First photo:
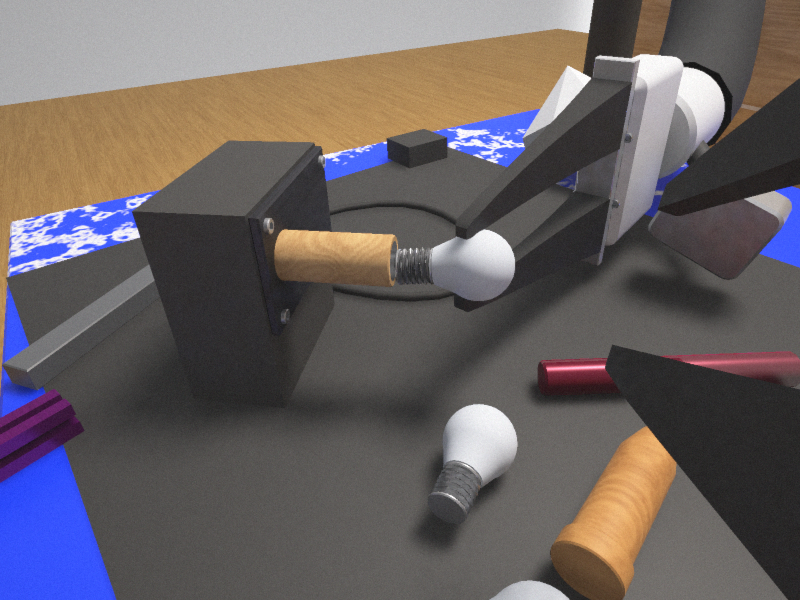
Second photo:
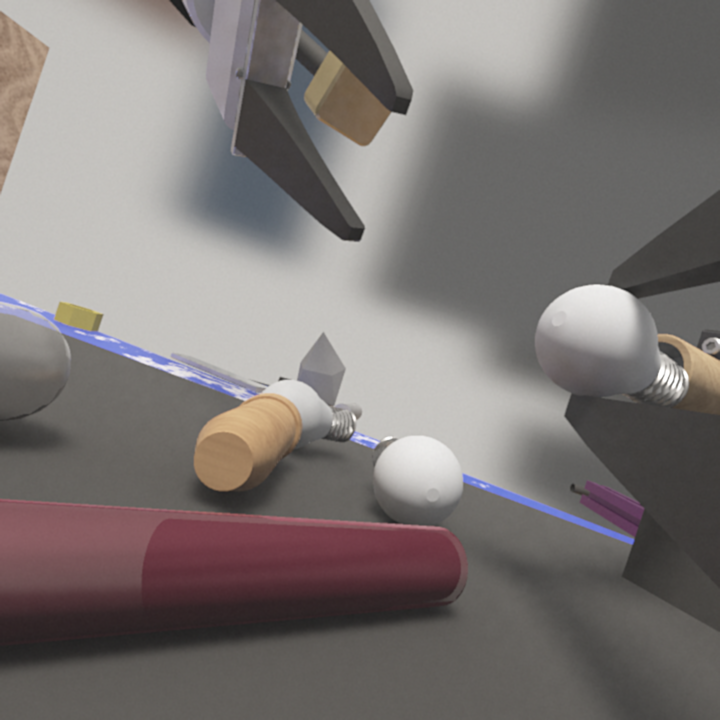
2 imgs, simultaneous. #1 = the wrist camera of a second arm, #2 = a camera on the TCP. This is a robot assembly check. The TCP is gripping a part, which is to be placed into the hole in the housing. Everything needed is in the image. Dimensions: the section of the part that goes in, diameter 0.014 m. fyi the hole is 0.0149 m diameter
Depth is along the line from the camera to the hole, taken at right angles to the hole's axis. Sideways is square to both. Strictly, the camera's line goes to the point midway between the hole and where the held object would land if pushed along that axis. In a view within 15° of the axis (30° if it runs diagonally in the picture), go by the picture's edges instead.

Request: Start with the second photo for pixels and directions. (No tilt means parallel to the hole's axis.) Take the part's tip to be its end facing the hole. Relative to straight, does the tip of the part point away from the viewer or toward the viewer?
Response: toward

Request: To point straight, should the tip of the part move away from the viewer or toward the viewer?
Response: away

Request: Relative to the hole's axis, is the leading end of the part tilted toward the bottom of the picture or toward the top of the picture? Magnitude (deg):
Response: down, 5°

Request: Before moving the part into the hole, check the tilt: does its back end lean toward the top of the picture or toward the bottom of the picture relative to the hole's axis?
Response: up

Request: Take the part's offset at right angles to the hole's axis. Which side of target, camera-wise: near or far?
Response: Near.

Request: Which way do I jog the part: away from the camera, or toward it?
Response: away
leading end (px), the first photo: (398, 266)
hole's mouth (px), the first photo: (393, 261)
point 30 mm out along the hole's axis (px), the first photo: (476, 265)
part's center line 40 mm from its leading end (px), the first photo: (506, 264)
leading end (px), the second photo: (662, 387)
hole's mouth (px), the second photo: (655, 368)
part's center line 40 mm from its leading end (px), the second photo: (567, 324)
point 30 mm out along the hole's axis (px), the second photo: (586, 334)
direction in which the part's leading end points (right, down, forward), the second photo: [0.80, 0.38, 0.47]
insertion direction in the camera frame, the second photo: [0.82, 0.28, 0.50]
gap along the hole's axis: 0.8 mm
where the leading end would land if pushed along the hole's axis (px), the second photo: (664, 388)
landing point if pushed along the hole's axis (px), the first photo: (396, 266)
